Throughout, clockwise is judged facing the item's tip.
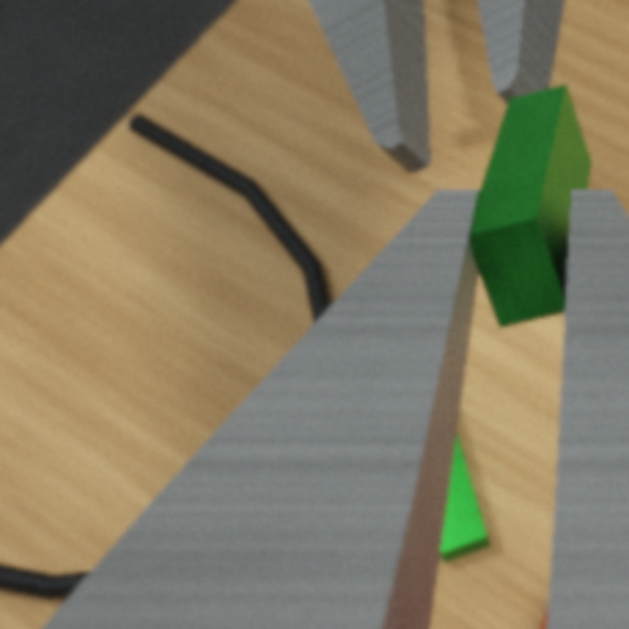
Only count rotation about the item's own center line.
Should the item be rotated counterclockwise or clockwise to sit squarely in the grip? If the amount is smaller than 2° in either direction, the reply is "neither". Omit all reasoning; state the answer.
Counterclockwise
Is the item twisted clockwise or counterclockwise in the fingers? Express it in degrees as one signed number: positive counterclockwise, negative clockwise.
-17
